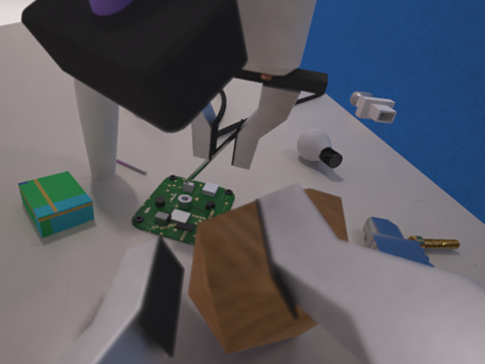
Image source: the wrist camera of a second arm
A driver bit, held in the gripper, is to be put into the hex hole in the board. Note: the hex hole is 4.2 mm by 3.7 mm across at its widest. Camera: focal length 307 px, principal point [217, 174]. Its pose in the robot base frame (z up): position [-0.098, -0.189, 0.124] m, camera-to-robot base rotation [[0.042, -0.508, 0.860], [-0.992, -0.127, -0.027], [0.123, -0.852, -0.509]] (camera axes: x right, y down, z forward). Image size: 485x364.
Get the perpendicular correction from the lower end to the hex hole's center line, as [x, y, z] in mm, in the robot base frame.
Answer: [-5.5, -0.5, 0.0]
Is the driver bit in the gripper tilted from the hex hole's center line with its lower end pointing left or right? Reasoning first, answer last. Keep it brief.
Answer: Lower end at [186, 182]
30 mm back along its center line: [214, 154]
If it were straight, that would be at [189, 140]
The difference has a component of 25.5 px right
At about 1.68 px/mm, that's 25.5 / 1.68 = 15.2 mm
Its top leans asin(15.2 / 30) = 30° that way, so its lower end points left
Final answer: left
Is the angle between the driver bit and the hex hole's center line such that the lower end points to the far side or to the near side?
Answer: far side
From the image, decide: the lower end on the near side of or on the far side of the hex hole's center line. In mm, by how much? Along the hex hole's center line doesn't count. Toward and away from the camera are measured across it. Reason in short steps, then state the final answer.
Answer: Lower end at [186, 182], hex hole at [185, 198]
Gap along the axis ≈ 8.6 mm
Pushed straight in, it lands at [185, 193]
Its miss has a component of 4.9 px to the far side
Scale that way ≈ 0.89 px/mm
Offset = 4.9 / 0.89 = 5.5 mm
Final answer: far side, 5.5 mm
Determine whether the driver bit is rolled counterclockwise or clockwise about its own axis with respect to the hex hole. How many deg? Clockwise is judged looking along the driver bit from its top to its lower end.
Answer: Hard to tell from this view: somewhere between 63° clockwise and 11° counterclockwise. I'd look again from closer, or from another side.
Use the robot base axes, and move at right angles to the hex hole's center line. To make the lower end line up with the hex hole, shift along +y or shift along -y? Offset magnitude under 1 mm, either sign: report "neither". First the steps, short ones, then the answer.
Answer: Move right ≈ 0.1 mm, along [0.08, -1.00, 0.00]
Move to the far side ≈ -5.5 mm, along [1.00, 0.08, 0.00]
y: 0.1 × -1.0 + -5.5 × 0.08 = -0.5 mm
Final answer: neither
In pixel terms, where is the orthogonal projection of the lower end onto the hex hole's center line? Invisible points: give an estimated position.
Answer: [185, 187]
